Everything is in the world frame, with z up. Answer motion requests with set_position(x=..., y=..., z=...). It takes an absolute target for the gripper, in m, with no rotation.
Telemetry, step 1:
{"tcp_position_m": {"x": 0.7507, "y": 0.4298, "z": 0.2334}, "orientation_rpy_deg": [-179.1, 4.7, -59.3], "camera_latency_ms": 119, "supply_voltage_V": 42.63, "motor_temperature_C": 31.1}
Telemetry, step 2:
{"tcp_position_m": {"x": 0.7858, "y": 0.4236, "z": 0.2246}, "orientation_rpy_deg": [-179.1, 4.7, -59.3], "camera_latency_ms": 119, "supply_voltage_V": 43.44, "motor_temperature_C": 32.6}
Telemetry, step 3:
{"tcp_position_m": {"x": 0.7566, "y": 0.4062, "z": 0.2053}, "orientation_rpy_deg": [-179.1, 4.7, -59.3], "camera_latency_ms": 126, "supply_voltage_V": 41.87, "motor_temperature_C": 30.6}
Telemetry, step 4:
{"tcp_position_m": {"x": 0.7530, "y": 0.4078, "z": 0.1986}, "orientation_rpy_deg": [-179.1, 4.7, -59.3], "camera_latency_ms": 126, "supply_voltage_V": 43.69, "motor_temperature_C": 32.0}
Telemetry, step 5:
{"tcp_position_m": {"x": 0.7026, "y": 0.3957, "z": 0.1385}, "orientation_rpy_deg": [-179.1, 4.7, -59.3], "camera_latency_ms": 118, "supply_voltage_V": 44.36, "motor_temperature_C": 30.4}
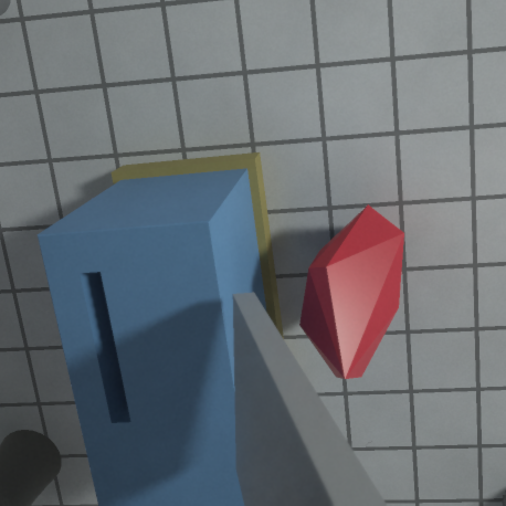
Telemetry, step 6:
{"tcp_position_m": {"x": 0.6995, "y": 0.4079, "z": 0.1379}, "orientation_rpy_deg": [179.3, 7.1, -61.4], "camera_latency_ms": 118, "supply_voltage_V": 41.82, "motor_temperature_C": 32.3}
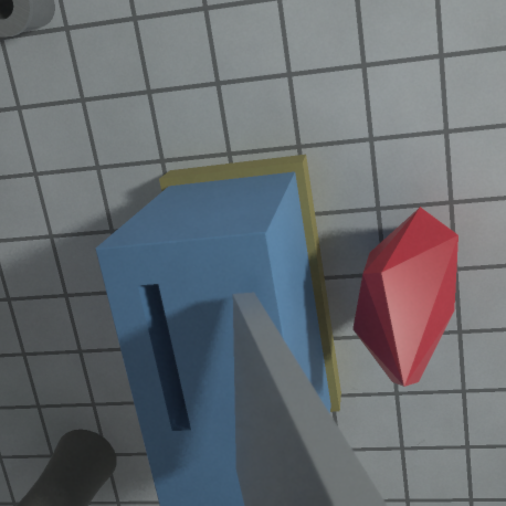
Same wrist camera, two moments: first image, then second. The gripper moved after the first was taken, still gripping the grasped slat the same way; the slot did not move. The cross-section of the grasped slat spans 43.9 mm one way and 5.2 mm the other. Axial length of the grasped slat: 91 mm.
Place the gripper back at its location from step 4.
set_position(x=0.7530, y=0.4078, z=0.1986)
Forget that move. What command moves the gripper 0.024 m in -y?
set_position(x=0.6995, y=0.3839, z=0.1379)
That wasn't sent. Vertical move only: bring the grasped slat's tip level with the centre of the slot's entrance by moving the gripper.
set_position(x=0.6995, y=0.4079, z=0.1281)
